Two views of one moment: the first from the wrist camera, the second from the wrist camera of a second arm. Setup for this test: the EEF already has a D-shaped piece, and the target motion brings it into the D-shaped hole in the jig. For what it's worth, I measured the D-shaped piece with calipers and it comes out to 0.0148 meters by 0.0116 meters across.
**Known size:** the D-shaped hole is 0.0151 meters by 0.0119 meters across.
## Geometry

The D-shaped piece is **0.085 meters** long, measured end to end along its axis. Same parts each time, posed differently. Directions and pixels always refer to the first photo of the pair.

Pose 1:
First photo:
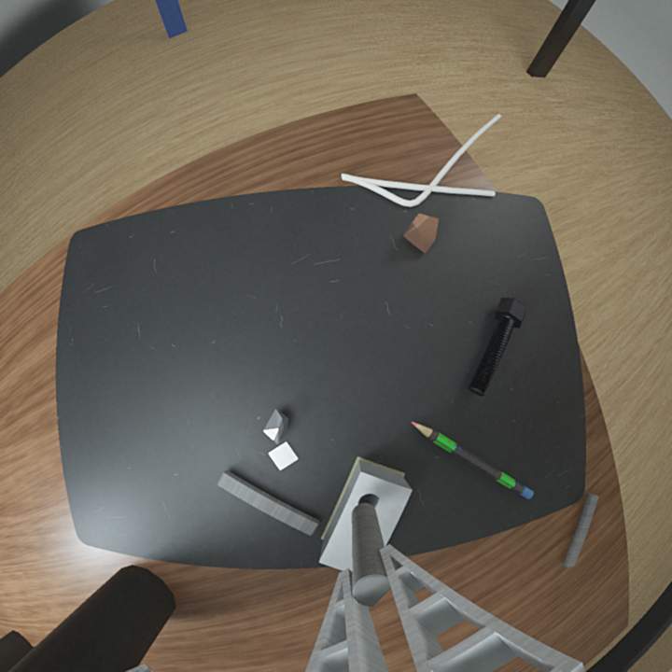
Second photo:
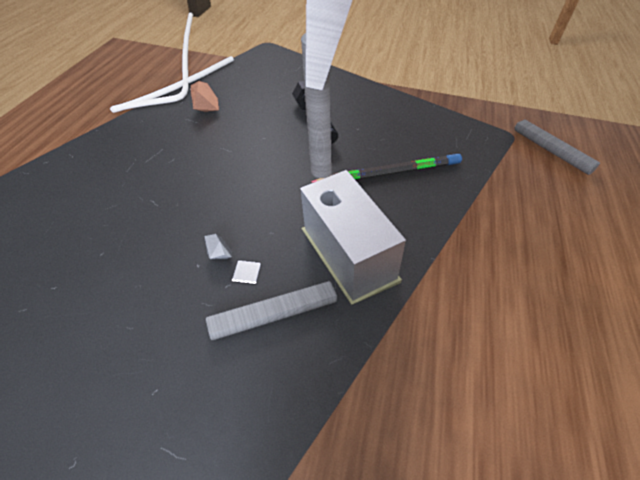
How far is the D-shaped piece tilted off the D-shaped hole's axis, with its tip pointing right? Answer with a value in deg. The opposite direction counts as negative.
-0.1
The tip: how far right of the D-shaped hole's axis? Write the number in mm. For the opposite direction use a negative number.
-4.4
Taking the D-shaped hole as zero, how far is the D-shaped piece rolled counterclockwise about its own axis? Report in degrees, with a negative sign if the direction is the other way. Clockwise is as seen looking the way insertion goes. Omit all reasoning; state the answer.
-11.9
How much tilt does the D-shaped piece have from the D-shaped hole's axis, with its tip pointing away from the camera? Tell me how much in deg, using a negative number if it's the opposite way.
-0.1
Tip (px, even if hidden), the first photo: (364, 514)
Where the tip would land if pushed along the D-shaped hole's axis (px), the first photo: (362, 500)
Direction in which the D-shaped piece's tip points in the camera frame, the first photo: [0.04, 0.20, 0.98]

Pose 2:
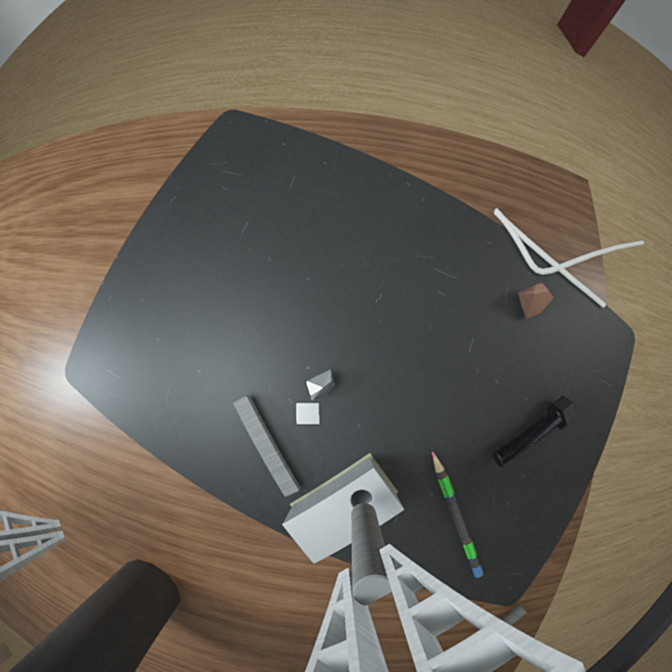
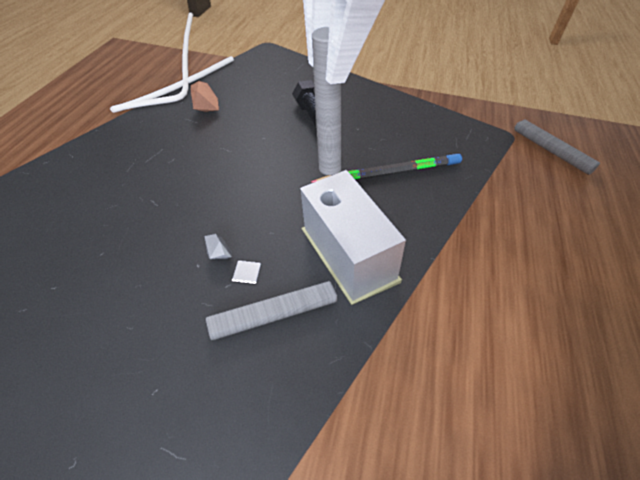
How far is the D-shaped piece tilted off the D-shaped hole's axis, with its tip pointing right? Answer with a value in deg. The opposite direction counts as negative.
0.0
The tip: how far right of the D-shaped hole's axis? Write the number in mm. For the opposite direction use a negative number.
0.0
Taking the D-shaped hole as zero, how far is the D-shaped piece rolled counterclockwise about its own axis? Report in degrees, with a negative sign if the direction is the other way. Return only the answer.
0.0
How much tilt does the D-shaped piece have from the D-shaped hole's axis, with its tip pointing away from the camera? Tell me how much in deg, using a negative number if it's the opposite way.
0.0
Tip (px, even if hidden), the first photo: (363, 513)
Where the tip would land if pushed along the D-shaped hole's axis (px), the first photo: (361, 500)
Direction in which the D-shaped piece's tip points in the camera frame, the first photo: [0.04, 0.19, 0.98]

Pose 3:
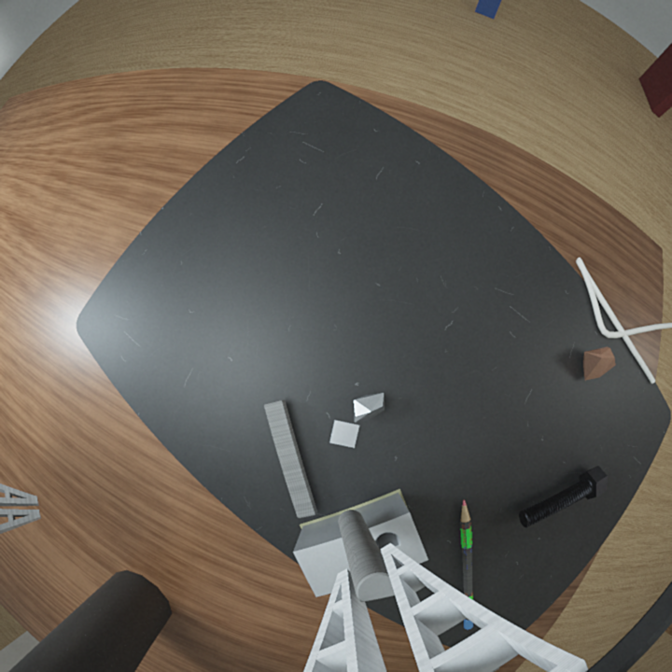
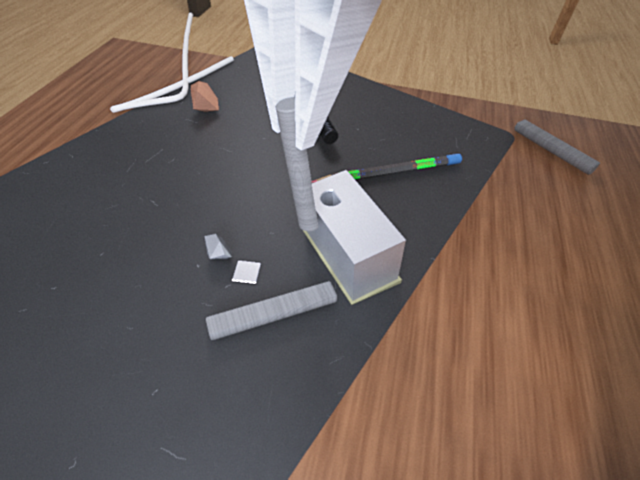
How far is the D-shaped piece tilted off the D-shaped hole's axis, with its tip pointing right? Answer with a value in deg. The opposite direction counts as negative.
-6.3
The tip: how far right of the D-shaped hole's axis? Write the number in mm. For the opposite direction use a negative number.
-19.4
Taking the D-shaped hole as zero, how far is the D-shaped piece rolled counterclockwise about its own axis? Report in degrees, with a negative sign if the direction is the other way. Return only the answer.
-12.8
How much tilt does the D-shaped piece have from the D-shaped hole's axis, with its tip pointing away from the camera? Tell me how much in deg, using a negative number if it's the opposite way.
2.3
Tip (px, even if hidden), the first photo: (350, 520)
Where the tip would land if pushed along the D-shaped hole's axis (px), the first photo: (350, 520)
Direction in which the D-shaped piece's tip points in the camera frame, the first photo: [-0.06, 0.25, 0.97]

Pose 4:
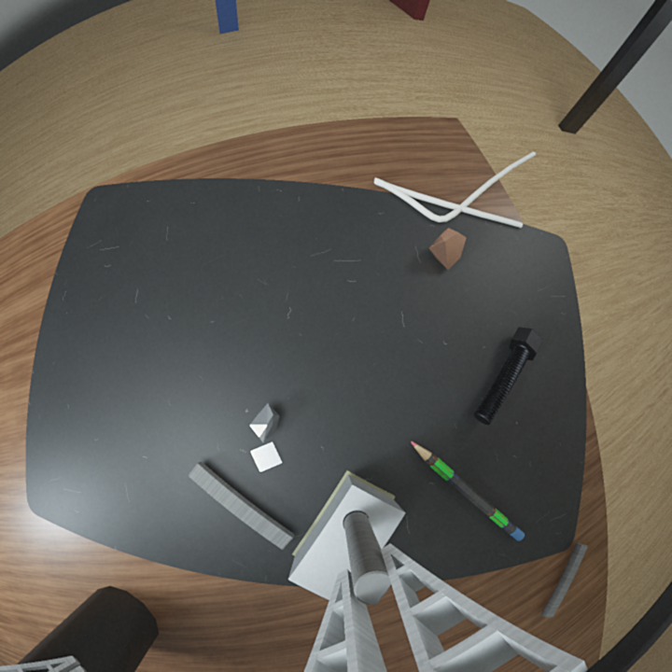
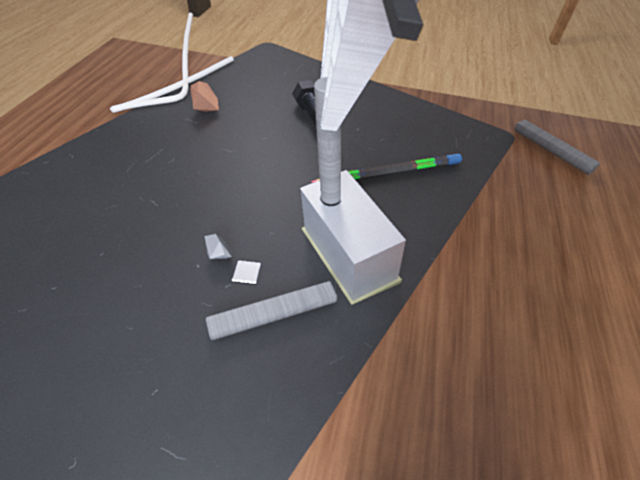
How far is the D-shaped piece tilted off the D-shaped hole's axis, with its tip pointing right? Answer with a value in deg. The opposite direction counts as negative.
0.0
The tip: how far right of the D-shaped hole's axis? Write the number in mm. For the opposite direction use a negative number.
0.1
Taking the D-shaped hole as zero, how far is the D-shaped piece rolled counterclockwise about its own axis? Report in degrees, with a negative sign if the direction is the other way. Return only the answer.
0.0
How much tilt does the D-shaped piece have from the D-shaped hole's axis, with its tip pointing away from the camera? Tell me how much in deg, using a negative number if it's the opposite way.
0.0
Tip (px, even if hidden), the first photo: (356, 523)
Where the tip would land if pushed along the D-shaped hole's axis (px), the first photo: (356, 522)
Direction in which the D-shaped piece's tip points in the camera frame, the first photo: [-0.01, 0.28, 0.96]

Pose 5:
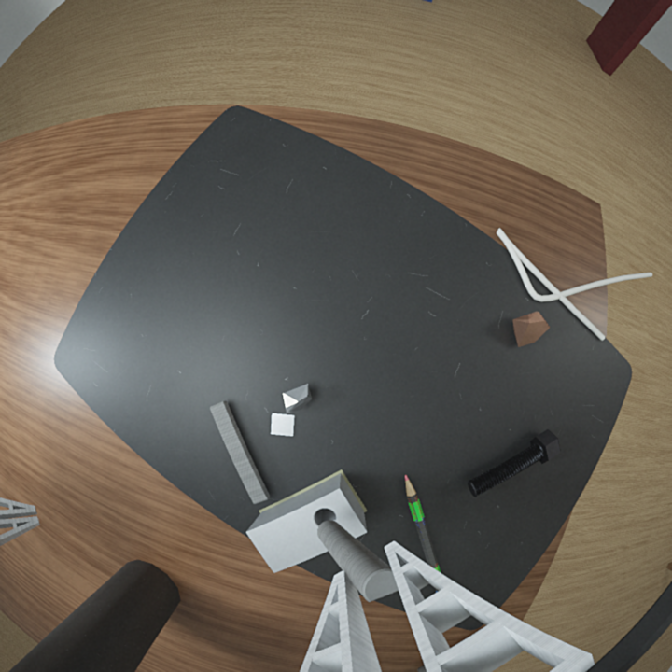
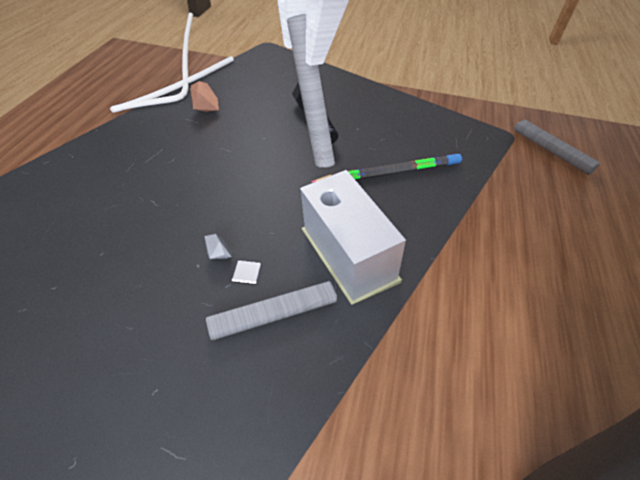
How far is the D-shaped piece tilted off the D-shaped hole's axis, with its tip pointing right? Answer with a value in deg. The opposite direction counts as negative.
-14.1
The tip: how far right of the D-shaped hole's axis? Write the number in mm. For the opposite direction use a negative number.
3.9
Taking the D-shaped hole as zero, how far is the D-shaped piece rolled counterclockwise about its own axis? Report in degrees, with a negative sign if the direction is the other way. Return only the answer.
-16.2
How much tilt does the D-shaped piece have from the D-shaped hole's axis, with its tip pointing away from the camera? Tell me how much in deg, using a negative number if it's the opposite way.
10.9
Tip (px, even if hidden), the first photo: (329, 531)
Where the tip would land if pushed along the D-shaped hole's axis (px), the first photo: (331, 515)
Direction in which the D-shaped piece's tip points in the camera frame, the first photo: [-0.23, 0.32, 0.92]
